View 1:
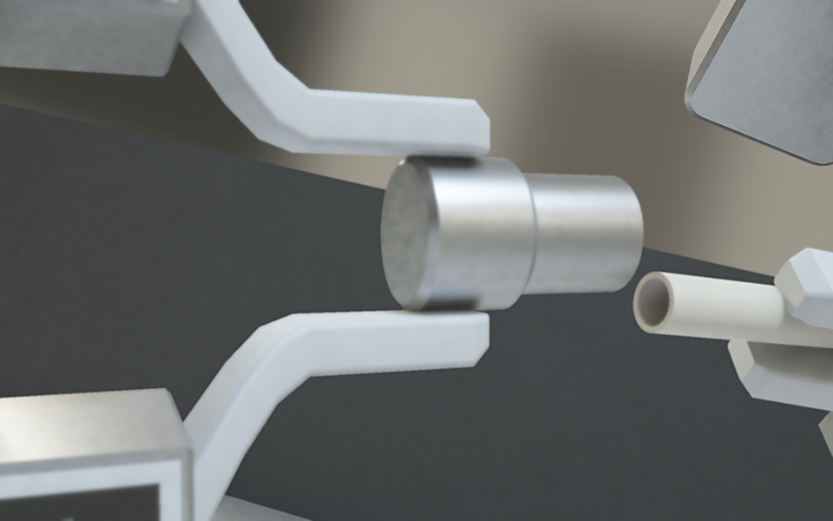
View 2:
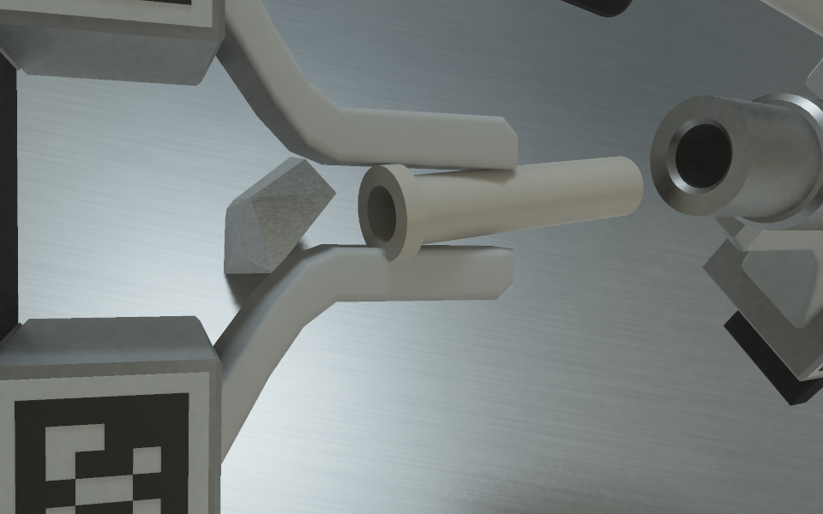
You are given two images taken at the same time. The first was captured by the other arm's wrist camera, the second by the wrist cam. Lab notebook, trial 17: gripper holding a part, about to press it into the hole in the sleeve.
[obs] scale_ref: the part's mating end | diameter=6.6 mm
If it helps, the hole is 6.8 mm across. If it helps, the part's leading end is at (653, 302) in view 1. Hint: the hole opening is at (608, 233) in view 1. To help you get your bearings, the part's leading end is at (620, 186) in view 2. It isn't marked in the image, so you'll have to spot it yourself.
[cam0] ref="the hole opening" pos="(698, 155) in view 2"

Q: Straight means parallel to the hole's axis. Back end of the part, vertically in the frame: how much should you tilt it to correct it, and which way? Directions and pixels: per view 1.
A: 6.4°, up
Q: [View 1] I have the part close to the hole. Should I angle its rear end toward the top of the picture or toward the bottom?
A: Top
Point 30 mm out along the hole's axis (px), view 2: (478, 136)
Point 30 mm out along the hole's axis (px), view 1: (817, 234)
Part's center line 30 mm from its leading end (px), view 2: (390, 213)
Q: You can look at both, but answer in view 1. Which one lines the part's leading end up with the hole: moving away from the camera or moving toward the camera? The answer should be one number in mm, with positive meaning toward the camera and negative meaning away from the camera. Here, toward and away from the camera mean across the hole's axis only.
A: -3.1
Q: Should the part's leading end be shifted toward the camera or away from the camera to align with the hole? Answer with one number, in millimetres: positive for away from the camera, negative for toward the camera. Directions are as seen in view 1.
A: 3.1
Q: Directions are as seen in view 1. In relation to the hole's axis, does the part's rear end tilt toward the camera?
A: No
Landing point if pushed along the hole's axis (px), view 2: (641, 187)
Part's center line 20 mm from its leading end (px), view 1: (789, 316)
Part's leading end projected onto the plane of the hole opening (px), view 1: (626, 303)
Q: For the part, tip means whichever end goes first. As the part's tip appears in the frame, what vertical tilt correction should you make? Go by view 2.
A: Tip tilted down
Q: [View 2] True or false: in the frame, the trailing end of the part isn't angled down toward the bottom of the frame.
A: False
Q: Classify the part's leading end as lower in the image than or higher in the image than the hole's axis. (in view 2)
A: Lower
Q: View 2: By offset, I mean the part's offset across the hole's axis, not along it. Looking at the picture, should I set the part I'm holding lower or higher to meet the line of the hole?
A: higher
